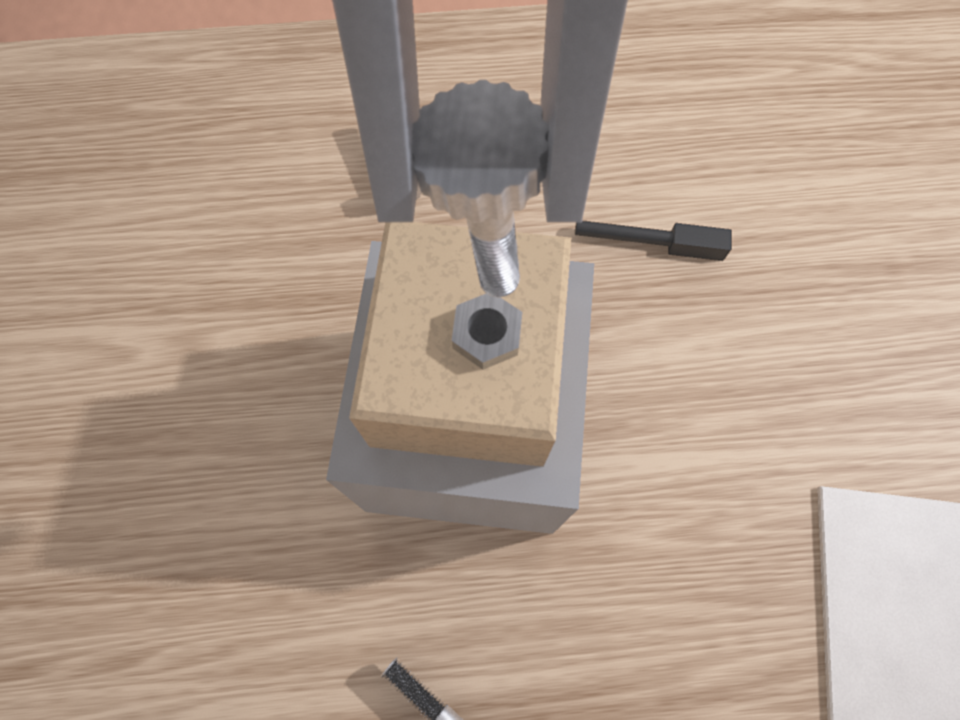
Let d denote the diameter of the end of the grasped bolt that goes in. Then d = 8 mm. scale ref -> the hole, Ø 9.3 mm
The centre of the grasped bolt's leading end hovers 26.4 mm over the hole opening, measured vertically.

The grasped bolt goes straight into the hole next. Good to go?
No. Tilt the grasped bolt's tail end 5° to the right, pivoting on its tip. Move the grasped bolt 2.2 mm to the left and 1.1 mm further from the camera. Then push it straight in.
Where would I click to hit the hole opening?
(487, 326)
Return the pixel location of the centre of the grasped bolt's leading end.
(499, 279)
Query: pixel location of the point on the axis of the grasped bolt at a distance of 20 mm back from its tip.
(491, 226)
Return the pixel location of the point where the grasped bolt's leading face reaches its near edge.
(498, 297)
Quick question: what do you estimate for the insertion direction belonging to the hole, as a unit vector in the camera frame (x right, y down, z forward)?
[0.00, 0.34, 0.94]
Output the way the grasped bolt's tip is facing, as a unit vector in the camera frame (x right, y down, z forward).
[0.09, 0.33, 0.94]
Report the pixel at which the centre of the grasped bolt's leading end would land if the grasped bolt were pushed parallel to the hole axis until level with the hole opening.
(496, 331)
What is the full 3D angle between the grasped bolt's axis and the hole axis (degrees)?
5
